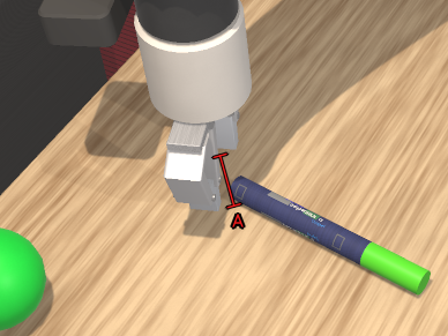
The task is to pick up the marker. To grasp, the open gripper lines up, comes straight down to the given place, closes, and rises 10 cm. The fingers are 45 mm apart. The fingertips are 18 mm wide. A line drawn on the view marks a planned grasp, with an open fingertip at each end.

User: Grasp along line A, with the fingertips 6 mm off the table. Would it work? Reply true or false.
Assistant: false
